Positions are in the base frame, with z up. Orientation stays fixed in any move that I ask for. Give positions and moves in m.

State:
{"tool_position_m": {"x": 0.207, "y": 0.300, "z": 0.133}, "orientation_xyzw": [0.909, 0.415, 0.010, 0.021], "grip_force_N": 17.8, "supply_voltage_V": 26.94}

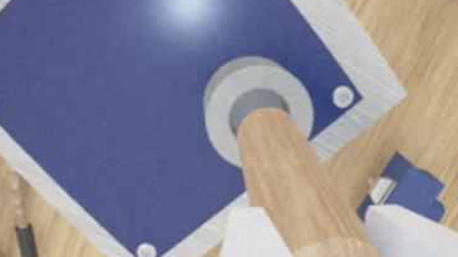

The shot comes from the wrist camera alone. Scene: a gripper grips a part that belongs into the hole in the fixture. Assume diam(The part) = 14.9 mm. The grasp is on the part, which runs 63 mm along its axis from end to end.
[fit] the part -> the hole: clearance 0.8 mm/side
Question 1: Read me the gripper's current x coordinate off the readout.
0.207
